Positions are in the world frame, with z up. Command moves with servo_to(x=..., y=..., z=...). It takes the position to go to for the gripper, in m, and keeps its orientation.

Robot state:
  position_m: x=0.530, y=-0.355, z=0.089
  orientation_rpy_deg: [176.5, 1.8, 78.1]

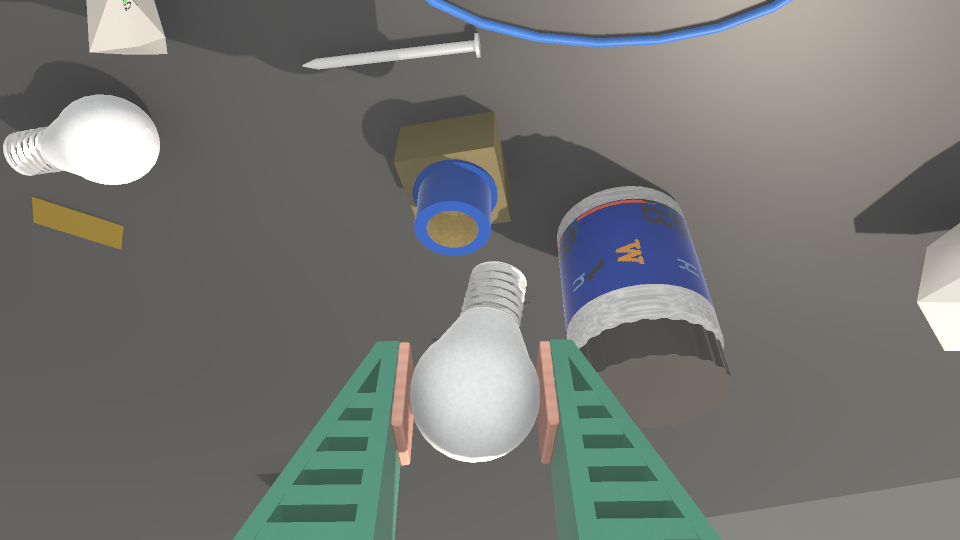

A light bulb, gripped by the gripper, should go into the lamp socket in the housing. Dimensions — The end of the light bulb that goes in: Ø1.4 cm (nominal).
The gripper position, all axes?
x=0.530, y=-0.355, z=0.089
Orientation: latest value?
[176.5, 1.8, 78.1]
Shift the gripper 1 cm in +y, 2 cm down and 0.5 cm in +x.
servo_to(x=0.535, y=-0.345, z=0.069)
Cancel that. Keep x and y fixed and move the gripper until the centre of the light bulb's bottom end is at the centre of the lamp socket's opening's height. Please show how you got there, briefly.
Now at x=0.530, y=-0.355, z=0.089
Move by x=0.000, y=0.000, z=-0.031
x: 0.530 + 0.000 = 0.530
y: -0.355 + 0.000 = -0.355
z: 0.089 - 0.031 = 0.058
So: servo_to(x=0.530, y=-0.355, z=0.058)
